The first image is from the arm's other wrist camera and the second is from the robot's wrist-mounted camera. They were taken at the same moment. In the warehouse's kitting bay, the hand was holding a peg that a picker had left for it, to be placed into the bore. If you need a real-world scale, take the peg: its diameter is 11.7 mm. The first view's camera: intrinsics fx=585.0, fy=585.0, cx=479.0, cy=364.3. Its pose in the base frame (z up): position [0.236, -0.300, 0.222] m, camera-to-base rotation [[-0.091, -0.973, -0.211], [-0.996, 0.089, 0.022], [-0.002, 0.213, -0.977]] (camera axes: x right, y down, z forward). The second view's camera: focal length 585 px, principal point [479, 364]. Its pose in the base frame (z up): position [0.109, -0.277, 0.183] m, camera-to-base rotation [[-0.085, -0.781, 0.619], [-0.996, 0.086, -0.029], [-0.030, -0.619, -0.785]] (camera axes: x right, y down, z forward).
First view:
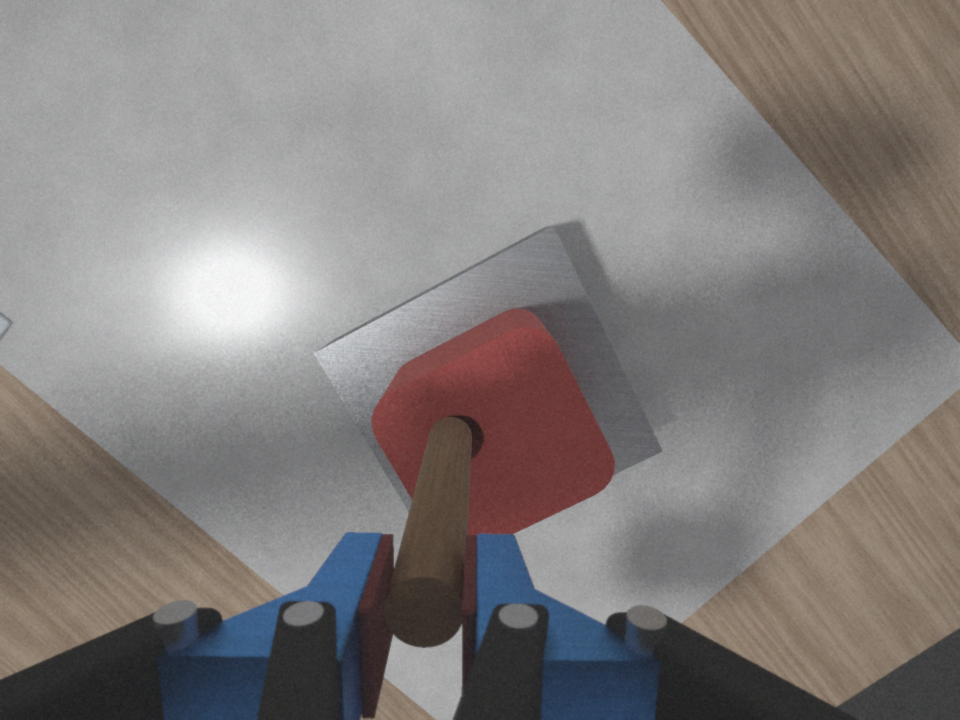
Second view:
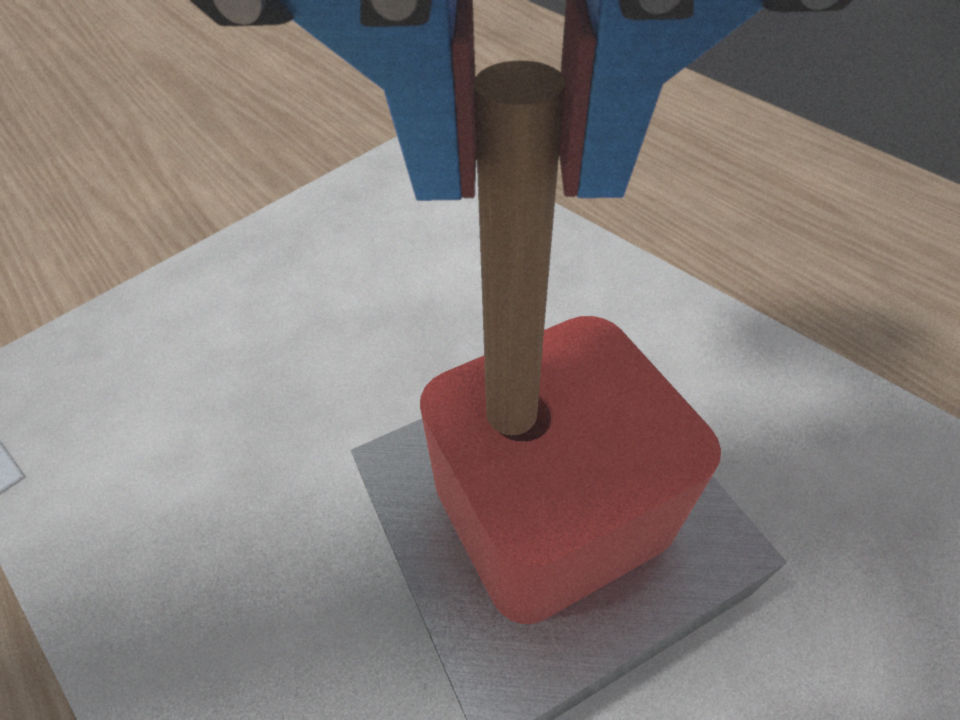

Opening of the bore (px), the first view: [459, 439]
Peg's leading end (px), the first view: [450, 437]
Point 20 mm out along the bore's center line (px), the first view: [456, 466]
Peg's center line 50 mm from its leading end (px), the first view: [437, 525]
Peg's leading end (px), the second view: [511, 413]
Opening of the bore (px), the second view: [522, 415]
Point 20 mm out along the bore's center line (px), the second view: [524, 361]
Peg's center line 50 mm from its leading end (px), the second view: [515, 244]
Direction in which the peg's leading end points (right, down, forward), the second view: [0.03, 0.62, 0.79]
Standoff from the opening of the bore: 0.2 mm
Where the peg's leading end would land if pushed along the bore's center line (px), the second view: [511, 413]
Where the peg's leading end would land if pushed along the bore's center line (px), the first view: [450, 437]

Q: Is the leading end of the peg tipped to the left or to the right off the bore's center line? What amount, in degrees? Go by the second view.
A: 0 deg

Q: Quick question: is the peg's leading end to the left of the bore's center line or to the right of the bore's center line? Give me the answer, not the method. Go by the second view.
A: Left

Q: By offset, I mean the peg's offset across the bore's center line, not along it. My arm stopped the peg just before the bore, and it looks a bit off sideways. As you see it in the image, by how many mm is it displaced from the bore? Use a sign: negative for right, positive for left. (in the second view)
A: +2.4 mm

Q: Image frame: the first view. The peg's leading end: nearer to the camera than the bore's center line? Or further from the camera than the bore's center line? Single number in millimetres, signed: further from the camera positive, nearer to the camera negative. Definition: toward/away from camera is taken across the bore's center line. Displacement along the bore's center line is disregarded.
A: -0.2
